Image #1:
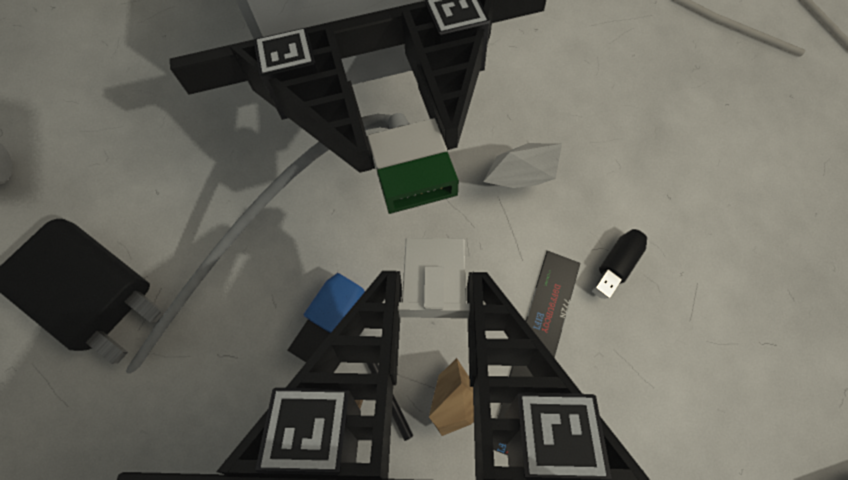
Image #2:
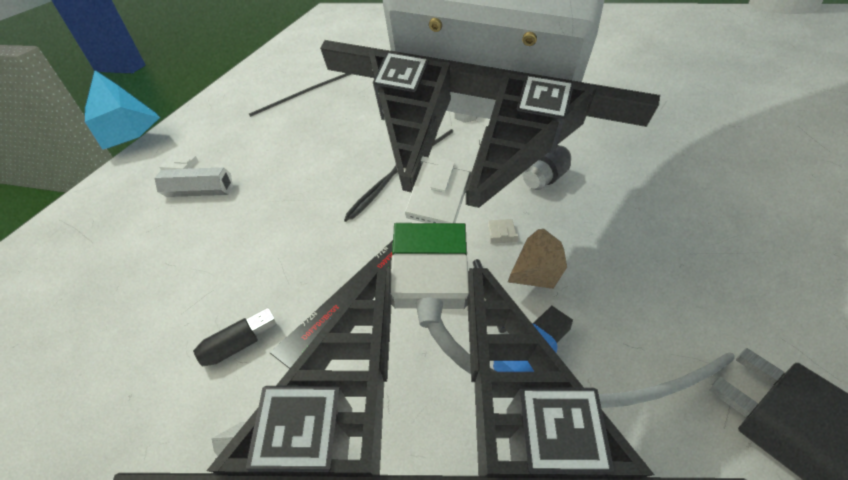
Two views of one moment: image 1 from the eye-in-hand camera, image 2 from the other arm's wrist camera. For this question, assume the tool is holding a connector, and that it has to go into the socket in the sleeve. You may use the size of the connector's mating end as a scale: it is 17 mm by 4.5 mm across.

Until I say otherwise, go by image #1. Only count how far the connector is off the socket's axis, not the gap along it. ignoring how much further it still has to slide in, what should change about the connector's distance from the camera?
make it closer

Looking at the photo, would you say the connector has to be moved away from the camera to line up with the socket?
No

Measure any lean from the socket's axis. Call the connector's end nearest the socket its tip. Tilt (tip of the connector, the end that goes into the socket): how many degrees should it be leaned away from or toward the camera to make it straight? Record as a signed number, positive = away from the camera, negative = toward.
-10°

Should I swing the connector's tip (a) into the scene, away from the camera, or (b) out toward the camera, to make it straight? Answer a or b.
b

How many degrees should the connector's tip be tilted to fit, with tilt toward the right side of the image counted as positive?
-16°

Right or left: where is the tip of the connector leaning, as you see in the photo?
right
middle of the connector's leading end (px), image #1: [434, 241]
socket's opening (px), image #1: [422, 197]
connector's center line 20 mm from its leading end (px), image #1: [434, 303]
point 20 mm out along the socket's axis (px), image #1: [443, 258]
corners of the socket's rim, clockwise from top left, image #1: [392, 200], [451, 185], [451, 193], [394, 209]
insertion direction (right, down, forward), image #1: [-0.28, -0.86, 0.42]
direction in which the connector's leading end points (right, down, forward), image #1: [0.02, -0.84, 0.55]
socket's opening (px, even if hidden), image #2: [429, 231]
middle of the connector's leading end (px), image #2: [428, 221]
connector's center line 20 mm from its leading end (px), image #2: [445, 172]
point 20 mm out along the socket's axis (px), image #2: [429, 180]
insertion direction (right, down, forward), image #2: [-0.01, 0.84, -0.54]
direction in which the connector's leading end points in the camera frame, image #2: [-0.30, 0.87, -0.39]
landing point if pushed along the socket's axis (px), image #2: [428, 247]
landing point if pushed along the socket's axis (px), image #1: [425, 212]
